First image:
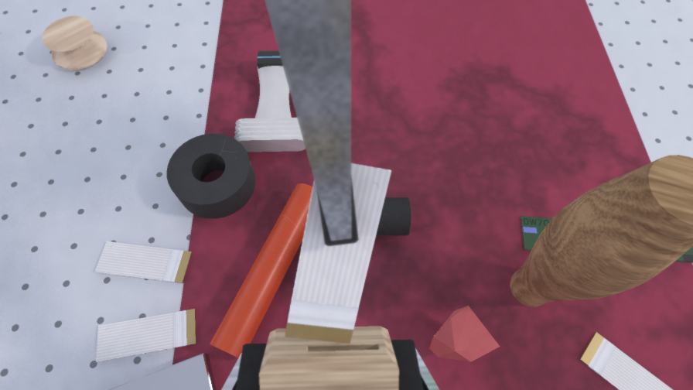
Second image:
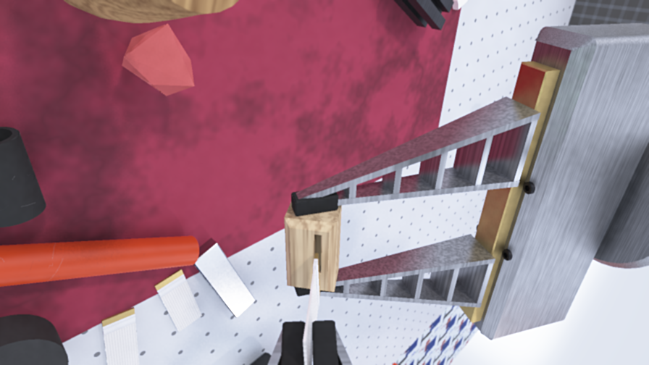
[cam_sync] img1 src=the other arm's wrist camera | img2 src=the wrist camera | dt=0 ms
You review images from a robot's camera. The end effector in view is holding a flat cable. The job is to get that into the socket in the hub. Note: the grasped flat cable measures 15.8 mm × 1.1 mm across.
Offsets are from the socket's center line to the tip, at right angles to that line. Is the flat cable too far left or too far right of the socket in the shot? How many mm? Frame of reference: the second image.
Right, 1.7 mm
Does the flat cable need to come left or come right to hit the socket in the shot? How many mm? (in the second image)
Left, 1.7 mm
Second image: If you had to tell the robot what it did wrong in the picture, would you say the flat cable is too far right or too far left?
I'd say it's too far right.
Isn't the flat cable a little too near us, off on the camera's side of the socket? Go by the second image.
No
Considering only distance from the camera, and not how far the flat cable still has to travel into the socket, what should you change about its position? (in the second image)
Move it closer to the camera
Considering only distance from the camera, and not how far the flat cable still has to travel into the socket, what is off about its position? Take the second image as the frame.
It is too far from the camera
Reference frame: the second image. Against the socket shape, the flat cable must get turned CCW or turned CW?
CW
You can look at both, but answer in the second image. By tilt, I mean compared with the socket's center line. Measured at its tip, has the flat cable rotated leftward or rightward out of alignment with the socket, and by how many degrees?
Leftward, 4°
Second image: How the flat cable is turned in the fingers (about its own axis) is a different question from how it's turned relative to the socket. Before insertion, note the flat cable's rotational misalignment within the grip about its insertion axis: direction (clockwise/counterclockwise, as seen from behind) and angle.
Counterclockwise, 2°
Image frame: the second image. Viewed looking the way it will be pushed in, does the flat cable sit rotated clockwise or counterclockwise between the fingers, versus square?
counterclockwise
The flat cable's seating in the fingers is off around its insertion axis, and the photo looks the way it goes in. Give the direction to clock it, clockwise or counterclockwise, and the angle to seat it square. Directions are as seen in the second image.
clockwise, 2°
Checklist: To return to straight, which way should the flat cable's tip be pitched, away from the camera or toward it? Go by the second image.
The tip should be pitched 12° toward the camera.
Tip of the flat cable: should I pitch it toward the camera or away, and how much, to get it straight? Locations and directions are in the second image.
Toward, 12°
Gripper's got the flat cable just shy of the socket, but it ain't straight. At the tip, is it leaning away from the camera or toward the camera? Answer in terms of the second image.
Away
